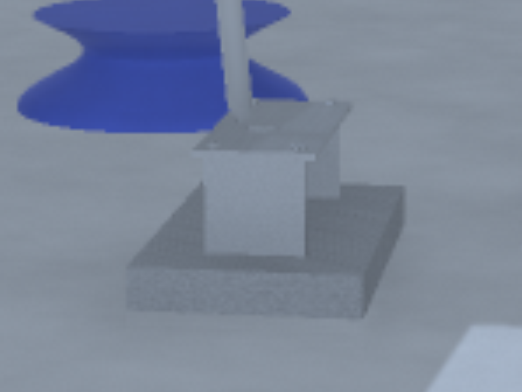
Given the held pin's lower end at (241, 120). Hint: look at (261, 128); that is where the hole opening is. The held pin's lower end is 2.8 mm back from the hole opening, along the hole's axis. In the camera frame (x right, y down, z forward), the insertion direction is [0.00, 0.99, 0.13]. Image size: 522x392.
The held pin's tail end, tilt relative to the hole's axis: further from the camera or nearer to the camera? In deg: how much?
Can't tell exactly from this view: probably between 12° nearer and 21° further. I'd look again from closer, or from another side.

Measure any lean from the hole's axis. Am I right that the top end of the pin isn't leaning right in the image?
Yes

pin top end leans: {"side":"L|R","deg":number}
{"side":"L","deg":6}

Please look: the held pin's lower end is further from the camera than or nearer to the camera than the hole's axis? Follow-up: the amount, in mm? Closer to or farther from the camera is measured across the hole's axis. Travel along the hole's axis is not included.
Hard to tell from this view: somewhere between 8 mm nearer and 14 mm further. A closer look or another angle would help.
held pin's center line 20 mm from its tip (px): (234, 56)
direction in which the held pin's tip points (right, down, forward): [0.10, 0.98, 0.15]
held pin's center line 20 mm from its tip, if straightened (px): (241, 56)
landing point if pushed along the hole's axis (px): (241, 129)
